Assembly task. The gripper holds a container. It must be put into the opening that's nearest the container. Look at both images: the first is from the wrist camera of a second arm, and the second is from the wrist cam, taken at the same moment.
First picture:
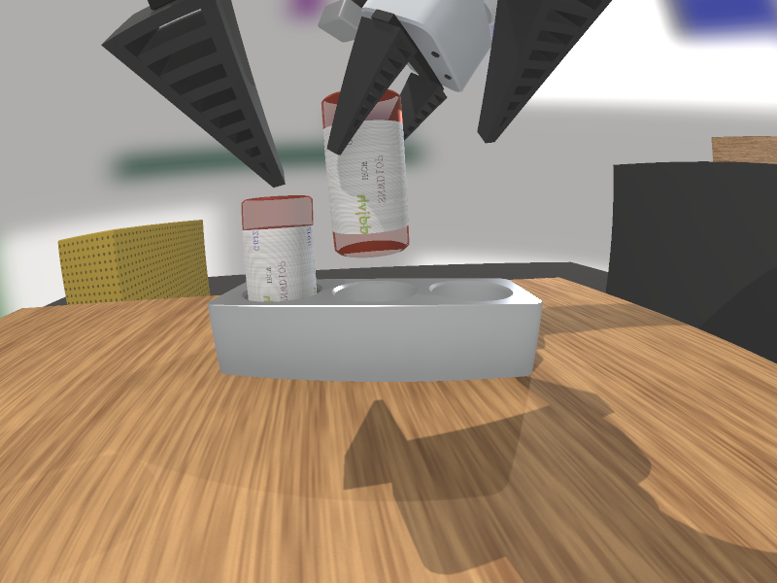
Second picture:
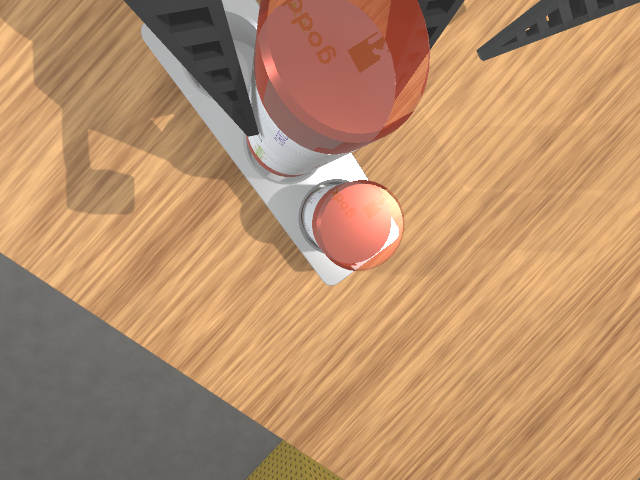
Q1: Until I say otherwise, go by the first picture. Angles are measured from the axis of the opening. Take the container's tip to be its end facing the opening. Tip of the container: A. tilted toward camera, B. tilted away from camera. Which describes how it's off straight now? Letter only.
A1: B
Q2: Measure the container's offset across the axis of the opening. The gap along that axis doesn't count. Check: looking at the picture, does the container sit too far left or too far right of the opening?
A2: Too far left
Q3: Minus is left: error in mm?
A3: -2 mm
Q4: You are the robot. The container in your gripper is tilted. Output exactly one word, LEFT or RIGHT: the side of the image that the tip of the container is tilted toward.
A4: RIGHT
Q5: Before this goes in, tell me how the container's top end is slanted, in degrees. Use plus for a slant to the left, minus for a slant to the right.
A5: +4°
